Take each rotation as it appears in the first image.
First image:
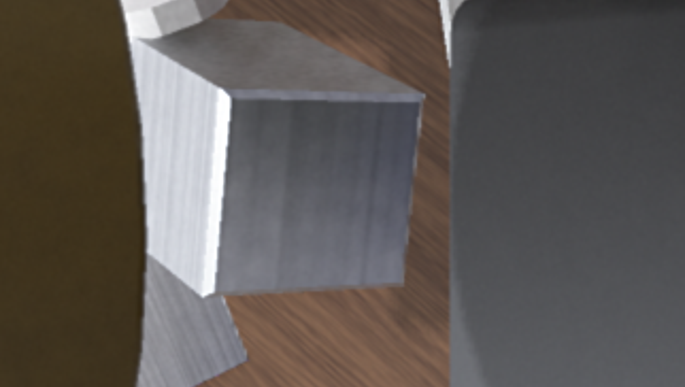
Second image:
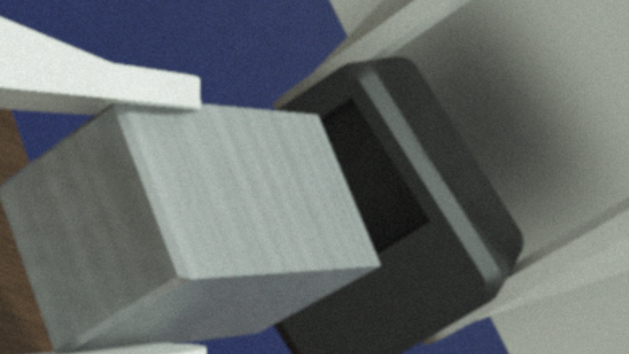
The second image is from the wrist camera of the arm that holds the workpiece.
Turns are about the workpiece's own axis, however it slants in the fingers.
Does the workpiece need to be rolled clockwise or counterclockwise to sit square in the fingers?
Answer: Counterclockwise
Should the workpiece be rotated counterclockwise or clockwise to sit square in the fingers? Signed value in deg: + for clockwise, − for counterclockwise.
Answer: -25
